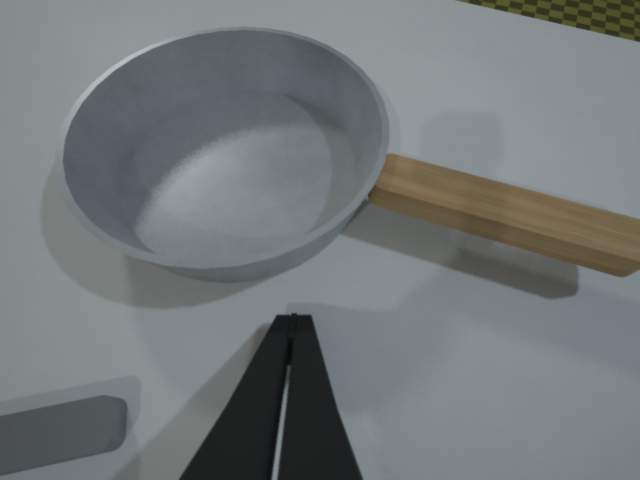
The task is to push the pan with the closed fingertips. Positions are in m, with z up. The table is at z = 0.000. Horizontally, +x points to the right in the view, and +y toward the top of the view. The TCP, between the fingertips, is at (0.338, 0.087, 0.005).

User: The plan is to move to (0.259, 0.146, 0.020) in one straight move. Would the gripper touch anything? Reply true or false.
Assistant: true
